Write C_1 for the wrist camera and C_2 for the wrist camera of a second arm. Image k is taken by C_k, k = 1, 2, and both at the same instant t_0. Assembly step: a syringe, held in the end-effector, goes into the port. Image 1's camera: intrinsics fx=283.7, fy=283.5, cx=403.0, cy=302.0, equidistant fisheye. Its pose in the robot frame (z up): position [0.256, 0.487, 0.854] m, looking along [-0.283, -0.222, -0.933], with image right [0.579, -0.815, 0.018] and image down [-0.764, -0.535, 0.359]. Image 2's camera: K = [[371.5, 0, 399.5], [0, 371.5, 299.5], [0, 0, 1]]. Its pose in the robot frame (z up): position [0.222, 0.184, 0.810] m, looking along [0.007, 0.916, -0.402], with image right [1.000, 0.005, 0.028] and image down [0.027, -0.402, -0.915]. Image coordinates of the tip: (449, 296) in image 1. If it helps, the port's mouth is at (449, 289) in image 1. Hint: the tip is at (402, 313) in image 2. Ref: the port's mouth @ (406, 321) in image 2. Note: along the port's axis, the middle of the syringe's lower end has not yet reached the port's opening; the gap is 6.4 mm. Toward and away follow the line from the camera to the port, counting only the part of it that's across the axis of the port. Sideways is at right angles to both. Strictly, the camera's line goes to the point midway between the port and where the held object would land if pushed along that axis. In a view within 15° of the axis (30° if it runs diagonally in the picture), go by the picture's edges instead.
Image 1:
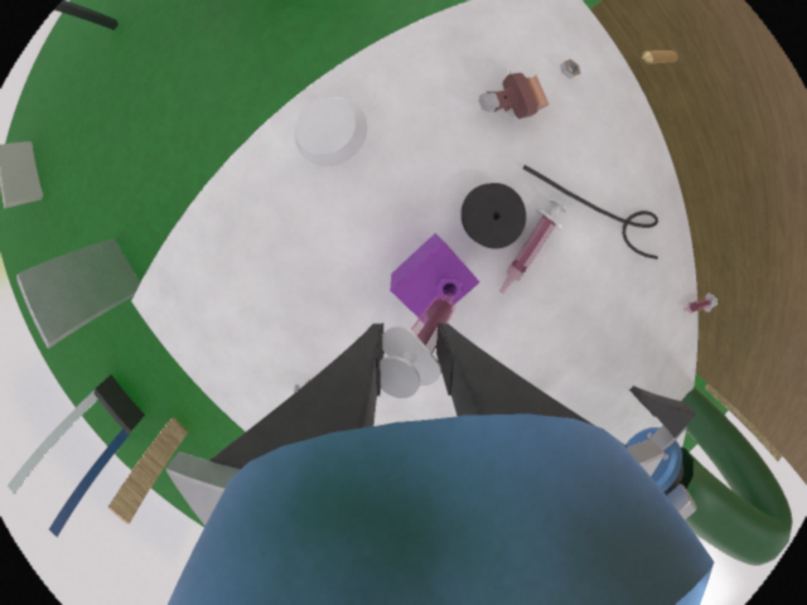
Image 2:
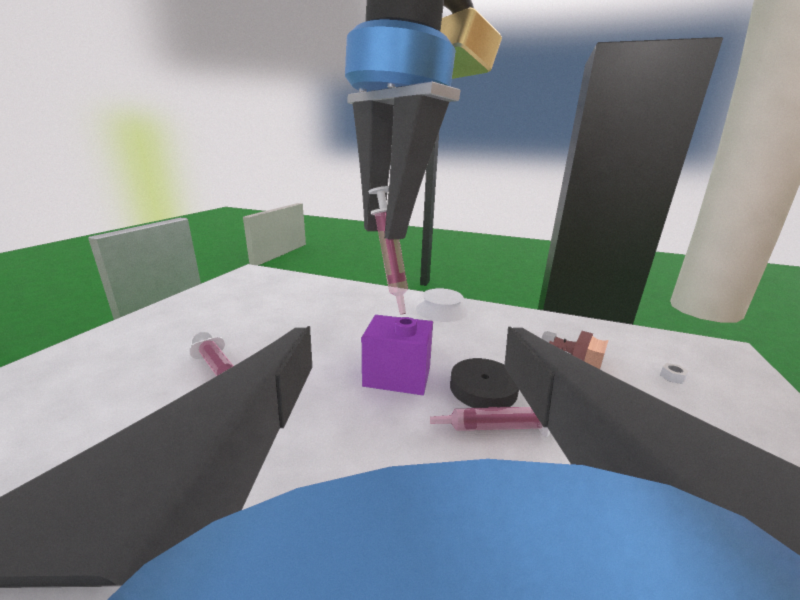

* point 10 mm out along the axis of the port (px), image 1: (452, 295)
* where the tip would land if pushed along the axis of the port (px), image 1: (447, 293)
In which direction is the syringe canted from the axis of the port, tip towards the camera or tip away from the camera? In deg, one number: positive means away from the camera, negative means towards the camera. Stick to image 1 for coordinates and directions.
11
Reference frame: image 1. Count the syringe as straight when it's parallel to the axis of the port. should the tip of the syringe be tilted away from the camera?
no
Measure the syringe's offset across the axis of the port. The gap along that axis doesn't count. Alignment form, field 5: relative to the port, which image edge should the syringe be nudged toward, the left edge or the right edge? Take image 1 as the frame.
Right edge
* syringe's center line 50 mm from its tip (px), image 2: (390, 245)
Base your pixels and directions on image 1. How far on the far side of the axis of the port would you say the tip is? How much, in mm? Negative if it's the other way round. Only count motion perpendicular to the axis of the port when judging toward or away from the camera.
1.5
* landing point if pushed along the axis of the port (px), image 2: (402, 321)
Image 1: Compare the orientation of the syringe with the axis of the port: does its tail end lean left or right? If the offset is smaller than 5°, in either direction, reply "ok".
left
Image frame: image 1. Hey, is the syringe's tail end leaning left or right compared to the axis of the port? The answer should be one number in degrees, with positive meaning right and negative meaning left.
-18
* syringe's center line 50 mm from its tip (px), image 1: (427, 331)
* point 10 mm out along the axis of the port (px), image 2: (406, 309)
